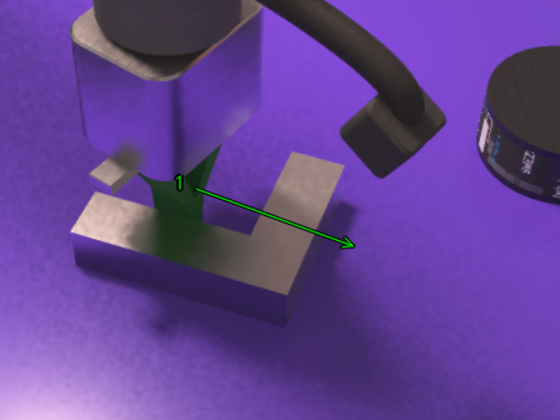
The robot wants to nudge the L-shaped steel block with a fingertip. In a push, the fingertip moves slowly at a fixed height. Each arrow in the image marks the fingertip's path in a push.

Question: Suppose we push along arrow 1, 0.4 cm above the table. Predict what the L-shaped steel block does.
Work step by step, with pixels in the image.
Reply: The push goes from [196, 188] to [352, 245].
In the image, it goes mostly right.
The center of mass is at [228, 243]. Projected to the push's height, it's at [228, 254].
The push's line passes above the center of mass.
Pushing right, above the center of mass, turns it clockwise.
Answer: It slides, and turns clockwise by about 40° (seen from above).
